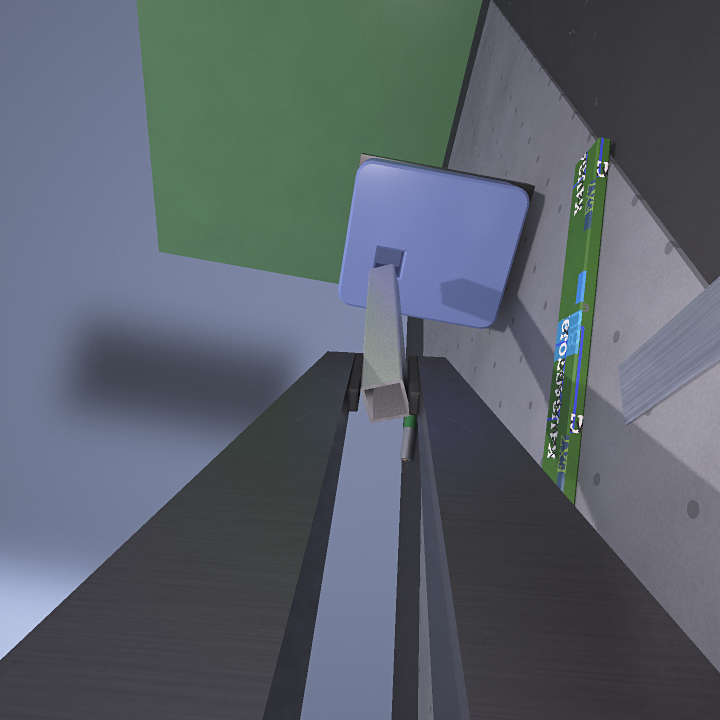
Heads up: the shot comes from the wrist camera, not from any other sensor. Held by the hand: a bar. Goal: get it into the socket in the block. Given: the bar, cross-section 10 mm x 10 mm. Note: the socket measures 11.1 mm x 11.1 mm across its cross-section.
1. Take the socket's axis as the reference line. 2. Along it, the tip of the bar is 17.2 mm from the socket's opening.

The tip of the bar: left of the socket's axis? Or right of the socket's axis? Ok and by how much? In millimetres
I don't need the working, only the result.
left, 1.9 mm

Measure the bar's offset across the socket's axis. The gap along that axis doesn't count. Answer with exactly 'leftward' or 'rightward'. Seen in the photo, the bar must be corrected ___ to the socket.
rightward

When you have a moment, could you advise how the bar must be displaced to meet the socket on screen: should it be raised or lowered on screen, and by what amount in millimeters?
Raised, 2.2 mm

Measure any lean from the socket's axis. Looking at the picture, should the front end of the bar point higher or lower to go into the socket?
lower

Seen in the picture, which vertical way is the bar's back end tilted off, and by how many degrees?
Down, 3°

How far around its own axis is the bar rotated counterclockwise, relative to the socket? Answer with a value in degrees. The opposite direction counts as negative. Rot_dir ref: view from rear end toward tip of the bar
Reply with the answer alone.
24

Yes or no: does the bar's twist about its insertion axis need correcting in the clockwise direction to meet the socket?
Yes

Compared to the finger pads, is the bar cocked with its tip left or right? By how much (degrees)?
left, 2 deg

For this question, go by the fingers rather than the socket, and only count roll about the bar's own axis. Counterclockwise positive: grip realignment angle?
-16°

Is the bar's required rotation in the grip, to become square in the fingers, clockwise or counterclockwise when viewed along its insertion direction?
Clockwise

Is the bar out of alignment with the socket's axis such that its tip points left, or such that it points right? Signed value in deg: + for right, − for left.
-1

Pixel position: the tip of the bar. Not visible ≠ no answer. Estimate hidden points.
(384, 278)

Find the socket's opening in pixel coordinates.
(389, 263)

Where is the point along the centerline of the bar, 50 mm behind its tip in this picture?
(384, 327)

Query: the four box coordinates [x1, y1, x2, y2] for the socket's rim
[373, 247, 404, 278]

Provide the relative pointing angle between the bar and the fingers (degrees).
5 deg

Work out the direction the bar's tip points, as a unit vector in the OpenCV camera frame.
[0.04, -0.44, 0.90]

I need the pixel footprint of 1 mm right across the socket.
2.4

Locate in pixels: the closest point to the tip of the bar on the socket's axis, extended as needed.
(388, 273)

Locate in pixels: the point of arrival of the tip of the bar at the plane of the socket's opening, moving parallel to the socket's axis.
(384, 268)
